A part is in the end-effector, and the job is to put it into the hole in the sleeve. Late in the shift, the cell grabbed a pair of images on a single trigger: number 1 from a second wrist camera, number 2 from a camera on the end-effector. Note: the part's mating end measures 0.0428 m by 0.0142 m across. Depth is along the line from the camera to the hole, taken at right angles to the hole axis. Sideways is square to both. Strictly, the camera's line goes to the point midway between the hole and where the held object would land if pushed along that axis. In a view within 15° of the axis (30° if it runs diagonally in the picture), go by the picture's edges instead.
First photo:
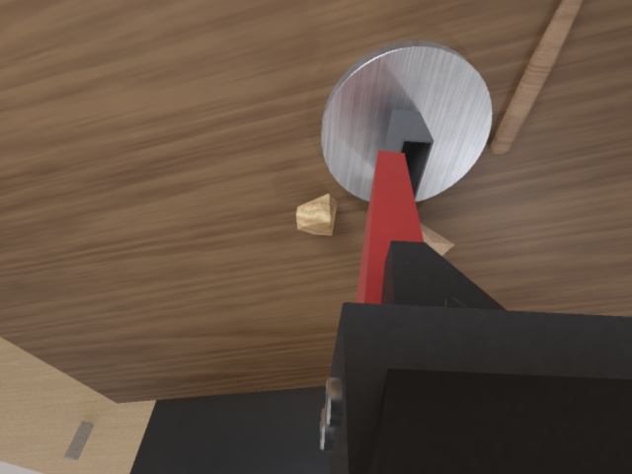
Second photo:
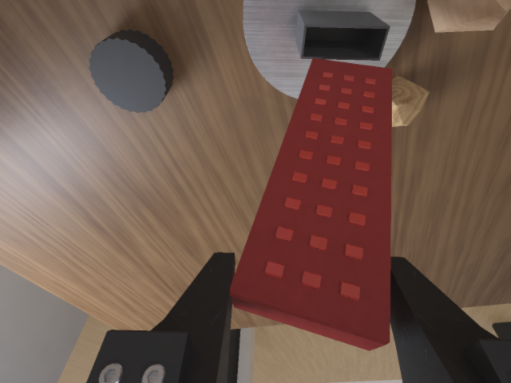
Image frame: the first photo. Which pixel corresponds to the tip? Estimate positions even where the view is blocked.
(384, 188)
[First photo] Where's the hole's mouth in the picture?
(407, 176)
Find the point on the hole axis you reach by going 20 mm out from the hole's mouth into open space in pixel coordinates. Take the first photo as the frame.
(414, 196)
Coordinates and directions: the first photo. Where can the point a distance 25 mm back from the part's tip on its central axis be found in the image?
(384, 204)
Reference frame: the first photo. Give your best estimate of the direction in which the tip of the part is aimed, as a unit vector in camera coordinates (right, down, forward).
[0.17, -0.45, 0.88]
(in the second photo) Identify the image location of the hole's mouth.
(343, 43)
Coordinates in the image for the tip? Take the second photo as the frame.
(348, 74)
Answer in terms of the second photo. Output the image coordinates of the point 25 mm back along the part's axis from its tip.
(343, 99)
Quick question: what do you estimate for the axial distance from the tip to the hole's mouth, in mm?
8 mm
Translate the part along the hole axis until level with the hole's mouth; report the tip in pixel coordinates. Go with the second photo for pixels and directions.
(345, 69)
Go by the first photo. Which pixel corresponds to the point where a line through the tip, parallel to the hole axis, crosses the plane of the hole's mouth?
(382, 180)
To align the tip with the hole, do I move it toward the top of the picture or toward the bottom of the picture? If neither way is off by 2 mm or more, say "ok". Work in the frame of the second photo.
Up
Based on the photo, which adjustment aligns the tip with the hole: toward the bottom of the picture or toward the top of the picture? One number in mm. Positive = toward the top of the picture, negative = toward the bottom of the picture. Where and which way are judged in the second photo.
14
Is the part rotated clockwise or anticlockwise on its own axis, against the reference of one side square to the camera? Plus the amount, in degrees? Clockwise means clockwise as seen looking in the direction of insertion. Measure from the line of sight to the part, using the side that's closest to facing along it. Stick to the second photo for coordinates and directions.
Clockwise, 4.1°
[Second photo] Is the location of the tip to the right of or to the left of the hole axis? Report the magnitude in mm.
Right, 4 mm
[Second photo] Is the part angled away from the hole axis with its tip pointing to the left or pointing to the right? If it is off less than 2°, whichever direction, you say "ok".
Right
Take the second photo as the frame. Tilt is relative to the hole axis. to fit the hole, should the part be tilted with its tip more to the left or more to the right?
left
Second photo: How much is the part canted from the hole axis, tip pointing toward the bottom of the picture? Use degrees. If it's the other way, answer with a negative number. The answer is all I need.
-9.5
